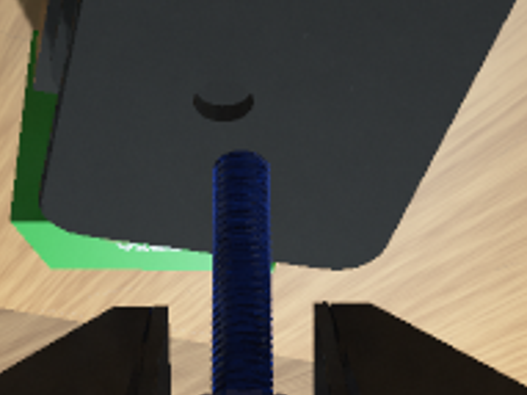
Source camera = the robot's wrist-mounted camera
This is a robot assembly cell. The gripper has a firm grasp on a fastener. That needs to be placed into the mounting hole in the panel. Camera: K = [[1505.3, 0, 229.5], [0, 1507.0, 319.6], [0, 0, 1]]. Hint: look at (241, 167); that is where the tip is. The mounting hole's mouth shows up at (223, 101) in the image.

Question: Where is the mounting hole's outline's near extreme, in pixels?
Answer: (223, 80)
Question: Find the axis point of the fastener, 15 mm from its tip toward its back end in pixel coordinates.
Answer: (241, 285)
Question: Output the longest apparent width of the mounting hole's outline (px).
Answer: 60
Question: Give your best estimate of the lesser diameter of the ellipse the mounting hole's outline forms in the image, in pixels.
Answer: 41
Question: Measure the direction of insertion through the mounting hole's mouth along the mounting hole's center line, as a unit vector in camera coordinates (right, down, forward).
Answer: [0.00, -0.83, 0.56]
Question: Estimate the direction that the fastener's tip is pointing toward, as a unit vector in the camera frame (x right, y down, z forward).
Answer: [0.00, -0.83, 0.56]
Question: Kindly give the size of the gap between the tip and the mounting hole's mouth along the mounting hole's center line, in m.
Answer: 0.012
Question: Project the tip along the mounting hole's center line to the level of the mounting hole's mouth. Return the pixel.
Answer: (240, 82)
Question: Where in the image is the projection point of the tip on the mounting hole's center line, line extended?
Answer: (223, 186)
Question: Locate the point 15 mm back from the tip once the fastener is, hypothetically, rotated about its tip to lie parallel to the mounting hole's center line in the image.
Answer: (241, 285)
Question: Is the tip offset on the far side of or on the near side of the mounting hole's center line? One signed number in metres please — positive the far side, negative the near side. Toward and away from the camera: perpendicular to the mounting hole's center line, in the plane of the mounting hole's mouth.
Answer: -0.003
